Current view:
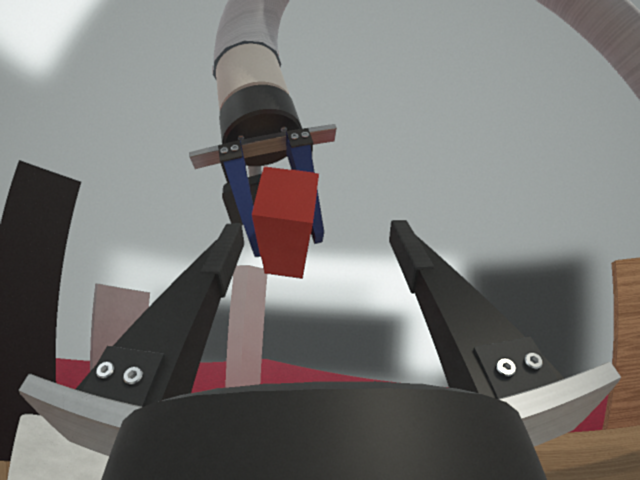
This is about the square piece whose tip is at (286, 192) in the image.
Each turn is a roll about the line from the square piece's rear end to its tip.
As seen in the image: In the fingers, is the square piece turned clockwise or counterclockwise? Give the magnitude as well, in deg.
22° clockwise

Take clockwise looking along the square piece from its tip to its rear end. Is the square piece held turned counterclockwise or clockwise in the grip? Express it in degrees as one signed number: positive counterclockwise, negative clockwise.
-22

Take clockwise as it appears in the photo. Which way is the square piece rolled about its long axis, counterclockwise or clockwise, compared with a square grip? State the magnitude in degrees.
22° clockwise
